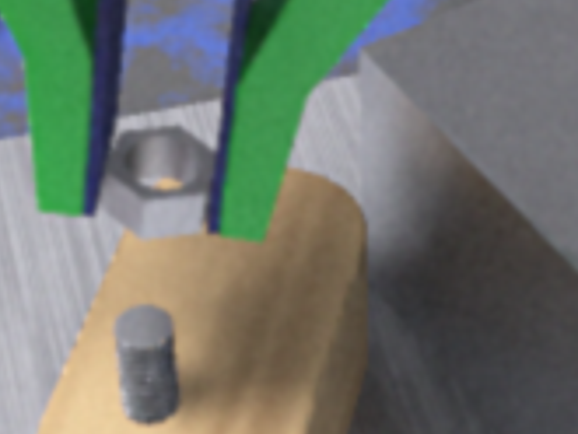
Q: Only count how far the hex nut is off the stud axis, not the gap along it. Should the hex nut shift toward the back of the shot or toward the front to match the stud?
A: Toward the back
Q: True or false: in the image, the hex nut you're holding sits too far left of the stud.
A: False
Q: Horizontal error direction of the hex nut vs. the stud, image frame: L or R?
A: R
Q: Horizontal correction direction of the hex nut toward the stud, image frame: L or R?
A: L
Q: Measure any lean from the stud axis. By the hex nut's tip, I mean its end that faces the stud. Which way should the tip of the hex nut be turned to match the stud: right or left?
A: Right
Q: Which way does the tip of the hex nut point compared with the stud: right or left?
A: Left
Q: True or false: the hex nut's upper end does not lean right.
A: false
